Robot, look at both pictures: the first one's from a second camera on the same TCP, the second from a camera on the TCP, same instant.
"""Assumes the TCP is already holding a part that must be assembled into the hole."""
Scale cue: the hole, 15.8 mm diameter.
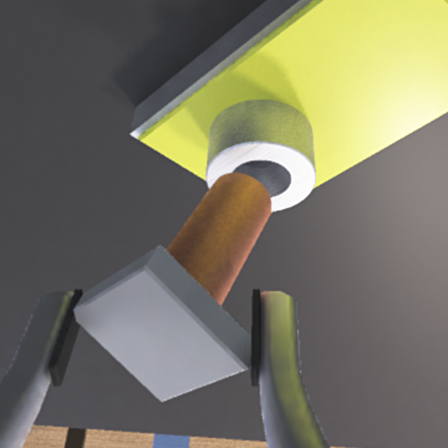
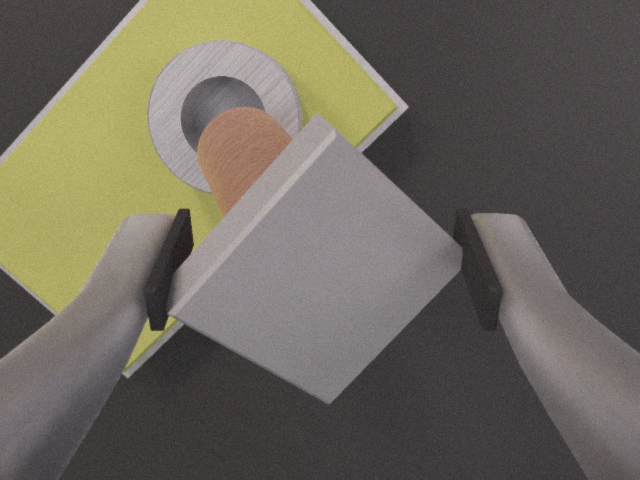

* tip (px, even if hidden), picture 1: (243, 197)
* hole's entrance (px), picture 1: (260, 179)
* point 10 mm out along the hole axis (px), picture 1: (260, 211)
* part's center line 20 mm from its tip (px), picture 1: (209, 251)
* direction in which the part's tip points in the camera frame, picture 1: [0.34, -0.49, 0.80]
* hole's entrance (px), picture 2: (223, 120)
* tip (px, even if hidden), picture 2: (241, 149)
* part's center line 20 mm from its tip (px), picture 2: (272, 196)
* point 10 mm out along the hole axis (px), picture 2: (214, 124)
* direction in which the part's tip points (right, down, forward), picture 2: [-0.33, -0.46, 0.82]
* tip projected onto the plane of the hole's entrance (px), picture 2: (247, 143)
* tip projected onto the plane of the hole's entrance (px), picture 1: (244, 169)
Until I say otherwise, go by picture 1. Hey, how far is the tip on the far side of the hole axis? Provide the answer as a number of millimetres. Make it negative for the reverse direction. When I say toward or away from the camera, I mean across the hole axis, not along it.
-4.2
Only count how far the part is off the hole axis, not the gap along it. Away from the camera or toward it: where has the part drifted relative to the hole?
Toward it
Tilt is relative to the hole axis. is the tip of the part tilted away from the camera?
yes
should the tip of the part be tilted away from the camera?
no
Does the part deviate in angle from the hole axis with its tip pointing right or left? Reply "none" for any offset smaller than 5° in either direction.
right
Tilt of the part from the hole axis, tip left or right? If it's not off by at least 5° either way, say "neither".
right
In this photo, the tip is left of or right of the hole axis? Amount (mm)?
4.3 mm left
